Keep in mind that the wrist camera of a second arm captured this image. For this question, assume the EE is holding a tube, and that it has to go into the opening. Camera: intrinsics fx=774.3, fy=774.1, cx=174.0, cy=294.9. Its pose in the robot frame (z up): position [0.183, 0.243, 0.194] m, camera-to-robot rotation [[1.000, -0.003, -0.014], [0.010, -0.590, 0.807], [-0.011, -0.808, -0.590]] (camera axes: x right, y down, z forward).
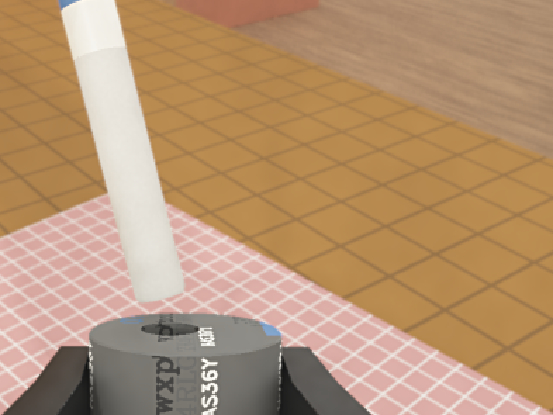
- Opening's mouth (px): [170, 328]
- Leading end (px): [161, 296]
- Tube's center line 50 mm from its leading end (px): [88, 11]
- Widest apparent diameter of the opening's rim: 59 px
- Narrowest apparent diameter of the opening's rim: 13 px
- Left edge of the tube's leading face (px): [139, 302]
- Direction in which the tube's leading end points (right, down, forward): [0.24, 0.96, 0.12]
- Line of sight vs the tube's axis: 83 degrees
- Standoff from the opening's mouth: 5.6 mm
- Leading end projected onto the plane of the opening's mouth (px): [161, 327]

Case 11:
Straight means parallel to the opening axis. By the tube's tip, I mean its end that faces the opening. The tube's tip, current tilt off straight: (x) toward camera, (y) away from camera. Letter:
x

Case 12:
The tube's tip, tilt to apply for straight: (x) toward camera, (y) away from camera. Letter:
y

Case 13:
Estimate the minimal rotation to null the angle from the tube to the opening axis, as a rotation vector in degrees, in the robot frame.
[3, 13, -6]

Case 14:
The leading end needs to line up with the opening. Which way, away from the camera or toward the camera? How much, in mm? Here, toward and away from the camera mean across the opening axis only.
Toward, 1.2 mm

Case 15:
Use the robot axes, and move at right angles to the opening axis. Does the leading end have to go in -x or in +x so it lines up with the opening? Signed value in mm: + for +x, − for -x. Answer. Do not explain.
1.5

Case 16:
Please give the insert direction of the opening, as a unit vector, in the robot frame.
[-0.01, -0.44, -0.90]

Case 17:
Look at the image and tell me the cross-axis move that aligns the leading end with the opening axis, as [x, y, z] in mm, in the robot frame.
[1.5, -1.0, 0.5]

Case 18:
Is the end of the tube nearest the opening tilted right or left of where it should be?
right

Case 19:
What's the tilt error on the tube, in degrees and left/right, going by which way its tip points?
14° right
